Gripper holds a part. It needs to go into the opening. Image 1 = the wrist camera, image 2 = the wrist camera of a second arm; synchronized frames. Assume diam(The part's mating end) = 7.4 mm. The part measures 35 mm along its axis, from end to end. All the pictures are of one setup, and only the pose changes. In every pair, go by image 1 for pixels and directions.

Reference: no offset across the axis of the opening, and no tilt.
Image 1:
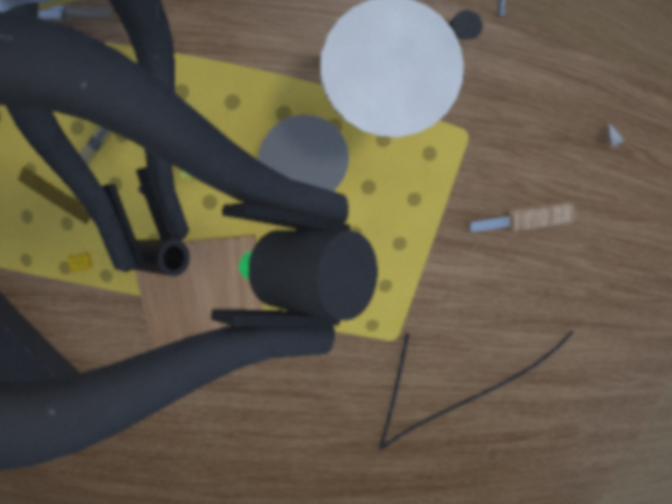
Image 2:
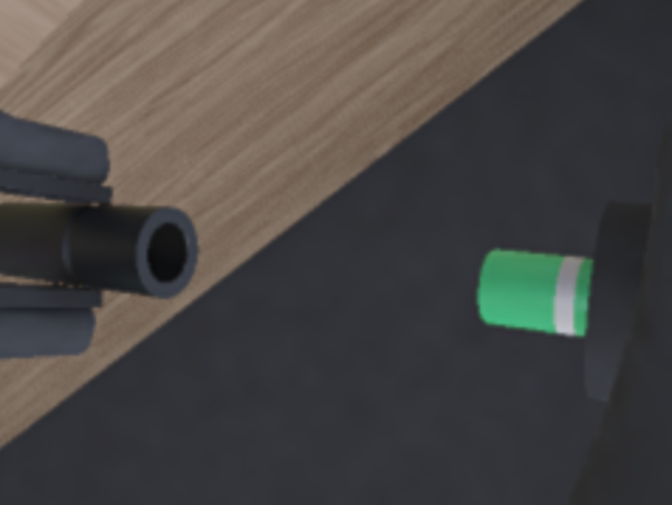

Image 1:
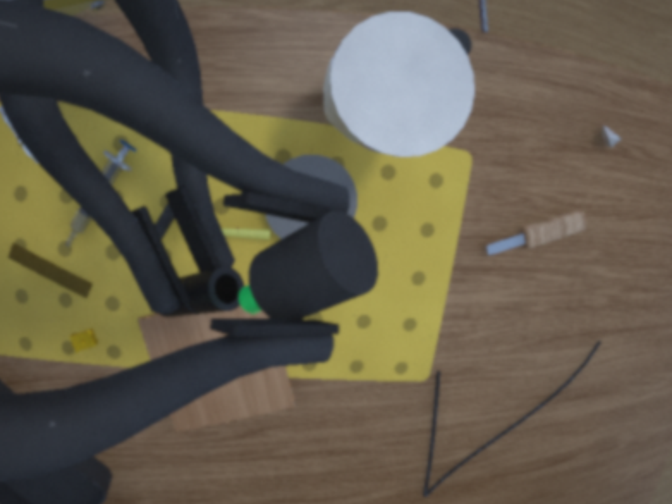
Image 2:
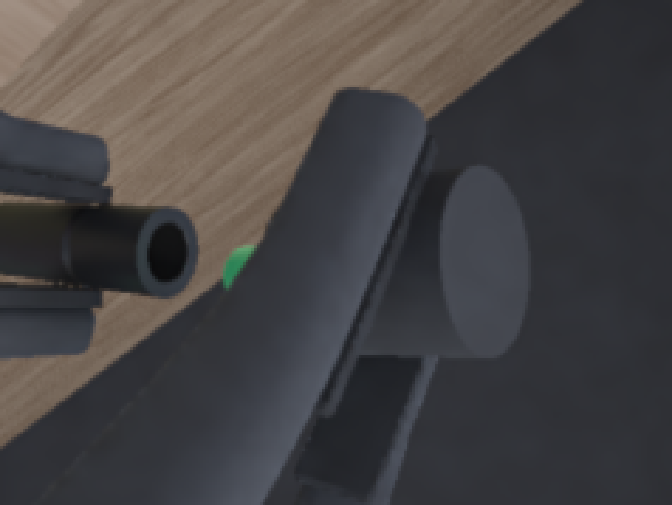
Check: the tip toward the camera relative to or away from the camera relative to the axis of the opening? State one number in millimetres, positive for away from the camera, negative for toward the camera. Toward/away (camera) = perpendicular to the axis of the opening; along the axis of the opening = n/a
-0.6
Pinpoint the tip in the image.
x=249, y=300
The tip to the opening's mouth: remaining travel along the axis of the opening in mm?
10.1 mm

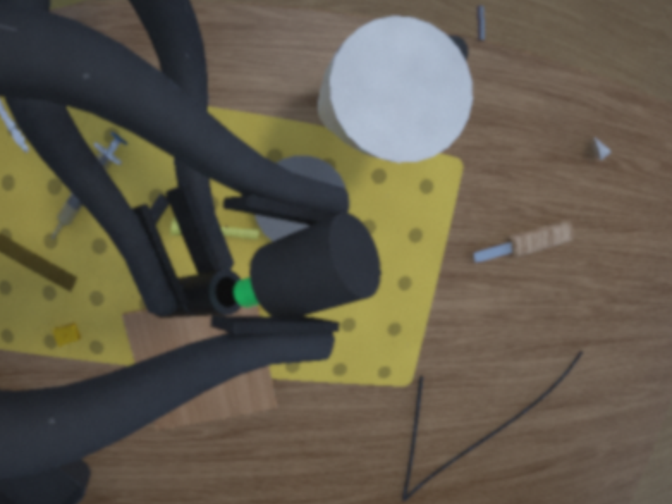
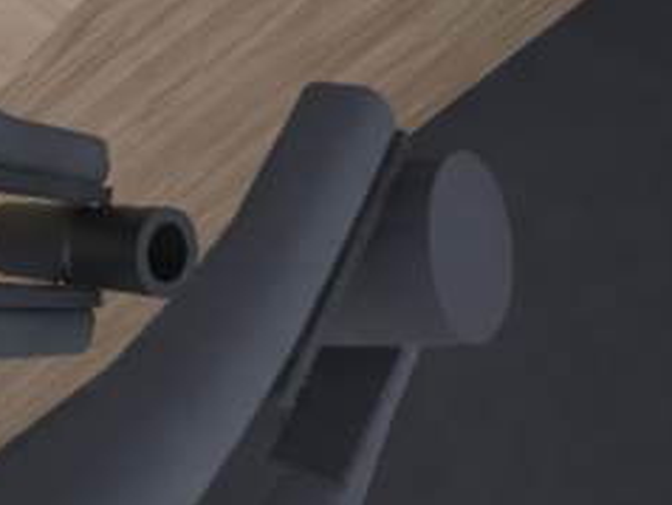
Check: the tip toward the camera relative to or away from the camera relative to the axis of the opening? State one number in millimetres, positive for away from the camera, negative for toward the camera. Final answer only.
-1.2
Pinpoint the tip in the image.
x=244, y=294
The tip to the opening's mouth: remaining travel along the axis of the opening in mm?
8.6 mm

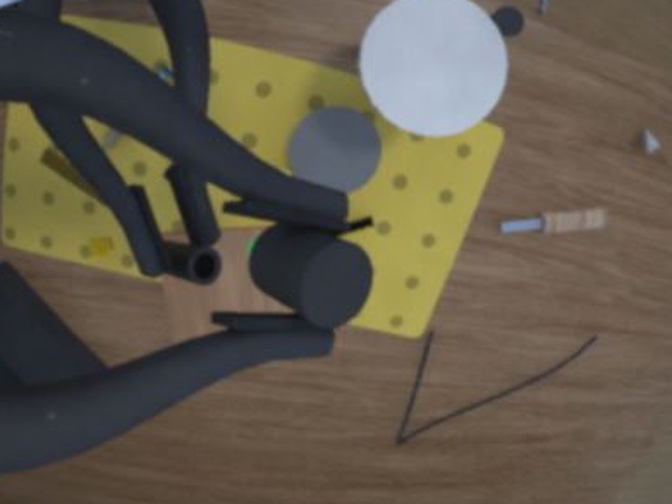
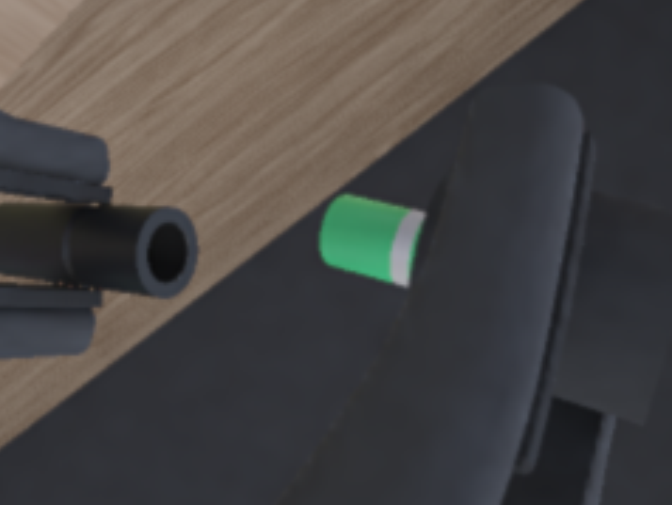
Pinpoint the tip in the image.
x=259, y=248
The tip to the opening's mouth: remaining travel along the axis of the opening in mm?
28.7 mm

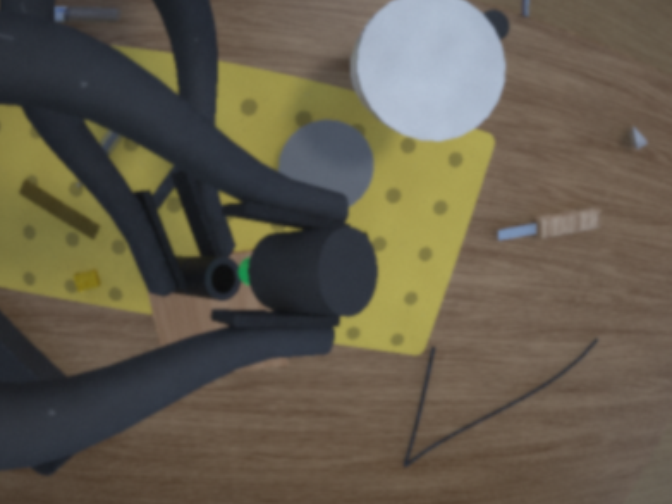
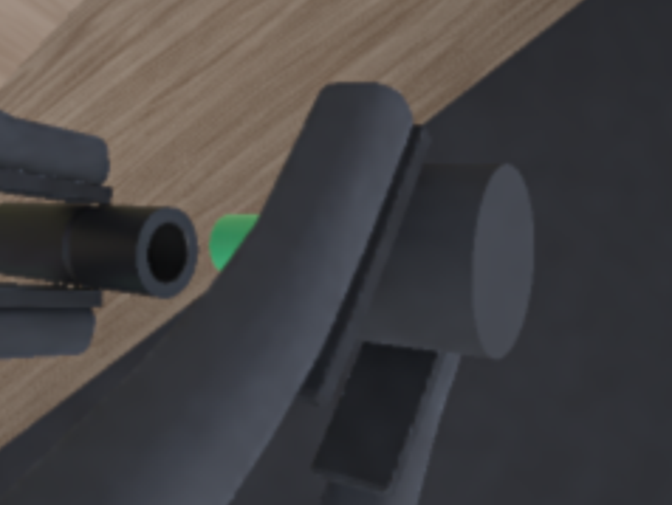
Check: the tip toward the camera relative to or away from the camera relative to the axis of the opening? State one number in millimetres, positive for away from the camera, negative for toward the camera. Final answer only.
+0.5
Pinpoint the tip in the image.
x=249, y=271
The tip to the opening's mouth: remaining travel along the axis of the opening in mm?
11.0 mm

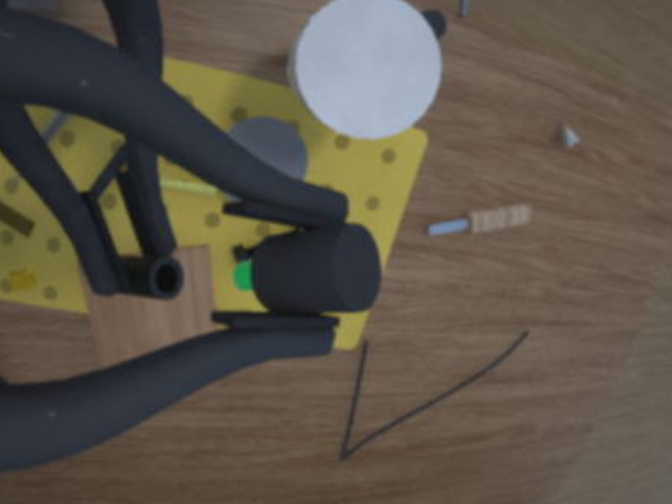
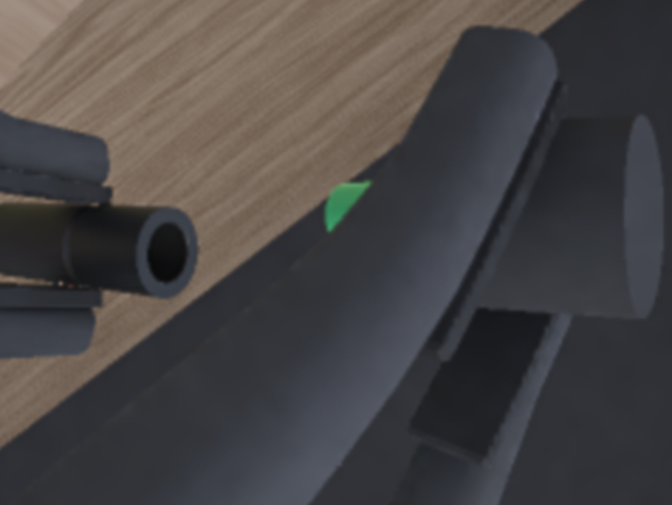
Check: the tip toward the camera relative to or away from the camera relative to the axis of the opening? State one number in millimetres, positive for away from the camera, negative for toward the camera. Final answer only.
+6.2
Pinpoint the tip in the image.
x=242, y=276
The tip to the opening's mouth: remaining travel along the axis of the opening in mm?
24.6 mm
